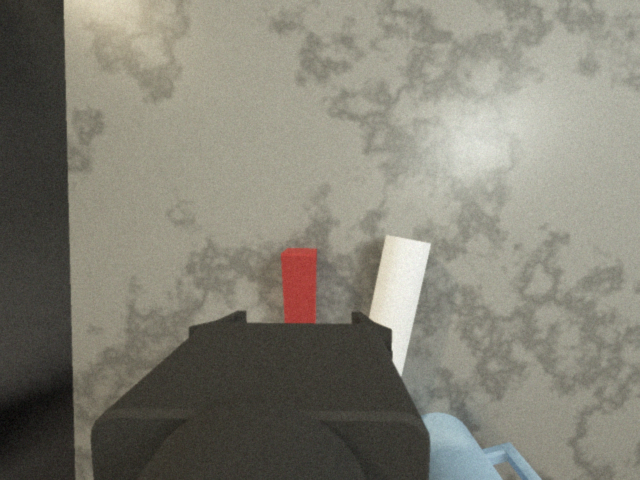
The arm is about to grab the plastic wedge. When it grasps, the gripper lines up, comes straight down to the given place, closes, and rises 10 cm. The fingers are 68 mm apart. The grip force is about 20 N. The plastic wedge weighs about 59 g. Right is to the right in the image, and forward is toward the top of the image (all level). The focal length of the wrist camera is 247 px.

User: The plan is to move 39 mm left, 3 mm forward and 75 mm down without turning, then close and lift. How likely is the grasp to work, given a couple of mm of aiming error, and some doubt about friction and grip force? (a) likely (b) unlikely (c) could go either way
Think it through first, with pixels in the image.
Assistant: Open fingertips: [230, 284] and [301, 285]
Their height above the table: 9 mm
Way in: a finger hits the plastic wedge at [301, 284].
Answer: b
